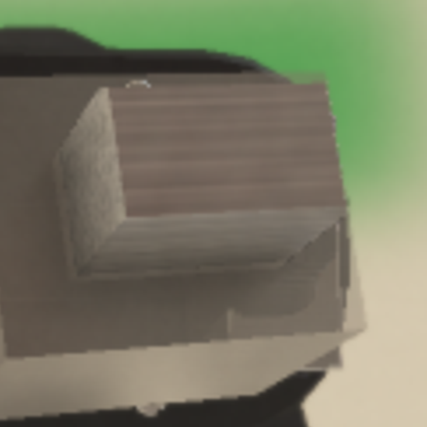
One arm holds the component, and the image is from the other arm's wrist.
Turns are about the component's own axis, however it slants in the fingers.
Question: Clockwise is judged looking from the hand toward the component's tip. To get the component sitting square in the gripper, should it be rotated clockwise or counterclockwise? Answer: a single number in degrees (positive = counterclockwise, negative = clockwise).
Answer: 2
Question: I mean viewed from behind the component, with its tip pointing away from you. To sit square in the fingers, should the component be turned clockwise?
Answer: no
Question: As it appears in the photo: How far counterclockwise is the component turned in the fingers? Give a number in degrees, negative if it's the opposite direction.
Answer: 2
